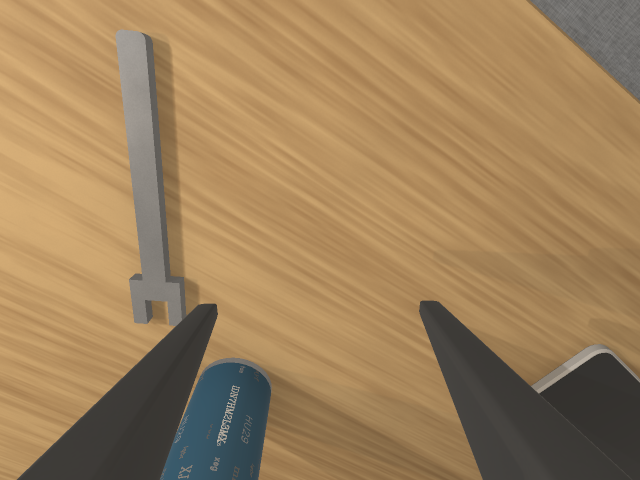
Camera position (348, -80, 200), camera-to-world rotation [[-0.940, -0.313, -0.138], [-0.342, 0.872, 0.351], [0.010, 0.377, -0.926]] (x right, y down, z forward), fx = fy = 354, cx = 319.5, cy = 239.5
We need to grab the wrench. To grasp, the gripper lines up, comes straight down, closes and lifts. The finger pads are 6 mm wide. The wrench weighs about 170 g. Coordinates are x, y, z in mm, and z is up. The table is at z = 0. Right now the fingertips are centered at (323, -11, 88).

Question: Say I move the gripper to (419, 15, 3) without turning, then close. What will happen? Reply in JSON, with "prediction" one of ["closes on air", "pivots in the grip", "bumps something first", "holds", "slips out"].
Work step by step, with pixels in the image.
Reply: Open fingertips: (81, 216) and (210, 214)
Their height above the table: 3 mm
Way in: clear.
The fingers overlap it by 5 mm from their tips.
Width at the pads: 13 mm
Once gripped, the pads press on it about 5° from head-on.
Weight: about 170 g
Center of mass: (150, 211), 3 mm horizontally from the middle of where it's gripped
The pads can hold that.
Answer: {"prediction": "holds"}
